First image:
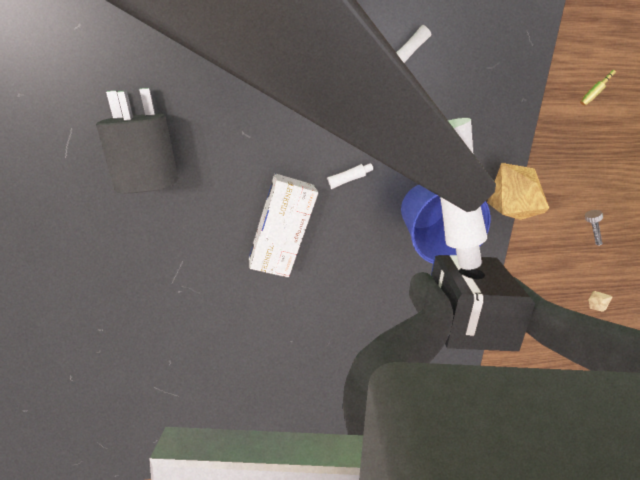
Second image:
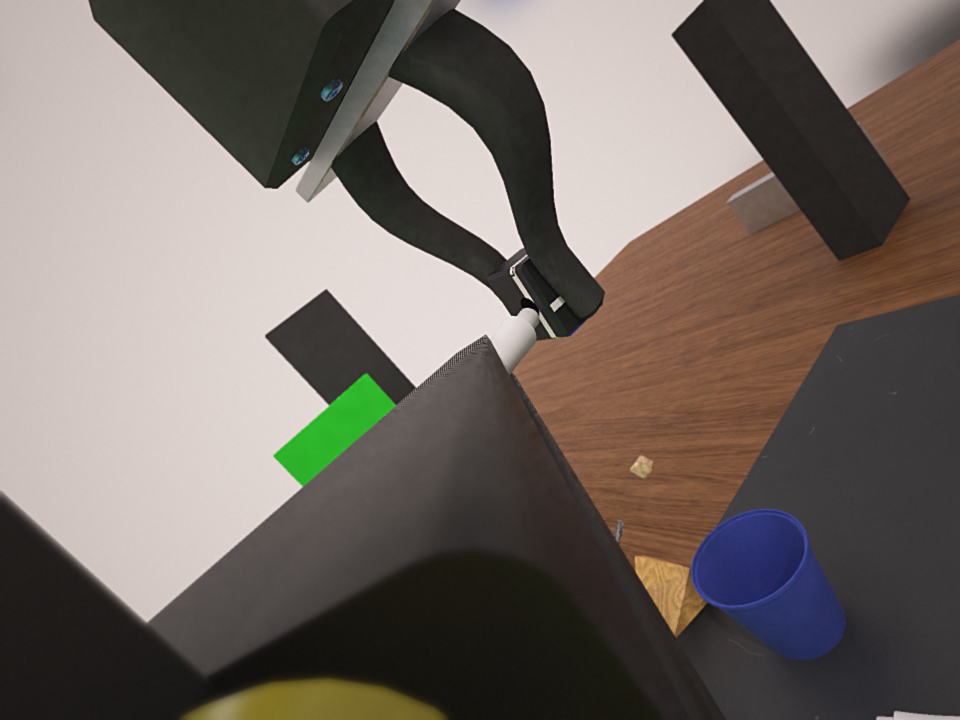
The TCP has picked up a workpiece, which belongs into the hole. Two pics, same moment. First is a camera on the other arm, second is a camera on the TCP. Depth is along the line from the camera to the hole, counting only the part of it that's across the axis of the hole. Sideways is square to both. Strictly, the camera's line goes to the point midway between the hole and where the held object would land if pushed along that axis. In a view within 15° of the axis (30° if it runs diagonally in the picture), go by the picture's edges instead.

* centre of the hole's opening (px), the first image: (471, 272)
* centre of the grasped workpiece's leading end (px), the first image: (470, 264)
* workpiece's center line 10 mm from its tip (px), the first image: (464, 231)
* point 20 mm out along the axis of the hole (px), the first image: (489, 202)
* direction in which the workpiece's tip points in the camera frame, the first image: [0.28, 0.88, 0.38]
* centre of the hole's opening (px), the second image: (529, 307)
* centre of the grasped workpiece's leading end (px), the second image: (529, 316)
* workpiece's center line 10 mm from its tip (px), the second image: (514, 338)
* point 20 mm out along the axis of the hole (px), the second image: (479, 353)
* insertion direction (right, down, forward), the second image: [0.68, -0.61, 0.40]
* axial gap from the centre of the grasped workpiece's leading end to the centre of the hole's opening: 1.7 mm
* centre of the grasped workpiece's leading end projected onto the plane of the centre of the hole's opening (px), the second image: (533, 313)
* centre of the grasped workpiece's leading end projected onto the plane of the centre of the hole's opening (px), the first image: (468, 269)
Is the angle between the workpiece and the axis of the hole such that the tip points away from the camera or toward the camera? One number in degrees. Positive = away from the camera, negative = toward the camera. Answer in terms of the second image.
18
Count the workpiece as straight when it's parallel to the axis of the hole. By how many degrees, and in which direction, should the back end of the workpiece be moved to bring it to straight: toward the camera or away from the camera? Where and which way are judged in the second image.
18°, away from the camera
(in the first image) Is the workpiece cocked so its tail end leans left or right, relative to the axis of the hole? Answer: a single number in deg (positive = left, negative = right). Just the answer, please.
18
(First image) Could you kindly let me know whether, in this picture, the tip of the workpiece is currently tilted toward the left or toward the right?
The tip is tilted toward the right.
